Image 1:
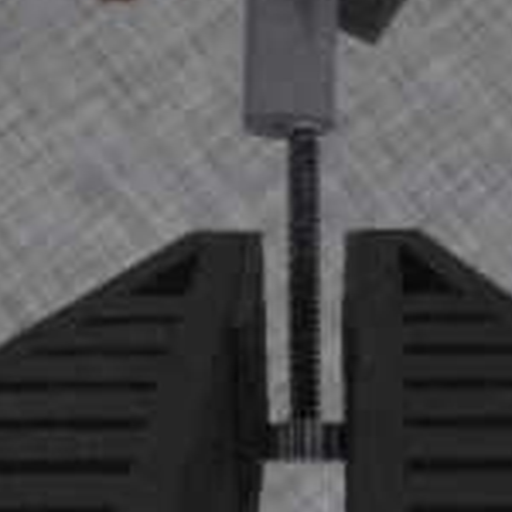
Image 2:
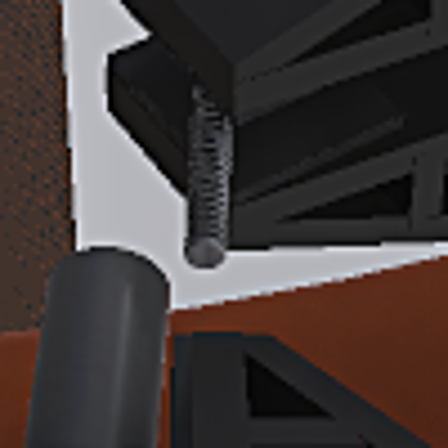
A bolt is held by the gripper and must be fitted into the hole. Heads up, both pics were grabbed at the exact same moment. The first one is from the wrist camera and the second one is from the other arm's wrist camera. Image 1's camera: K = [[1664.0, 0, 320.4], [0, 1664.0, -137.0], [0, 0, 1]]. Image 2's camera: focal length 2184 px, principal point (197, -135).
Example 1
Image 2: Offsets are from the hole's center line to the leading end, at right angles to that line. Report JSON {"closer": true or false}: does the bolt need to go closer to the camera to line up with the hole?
{"closer": false}
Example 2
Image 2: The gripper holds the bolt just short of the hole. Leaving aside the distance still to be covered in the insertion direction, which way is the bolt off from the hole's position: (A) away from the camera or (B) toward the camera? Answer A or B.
B
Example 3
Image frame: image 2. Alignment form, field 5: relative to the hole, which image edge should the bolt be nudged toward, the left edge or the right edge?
Left edge
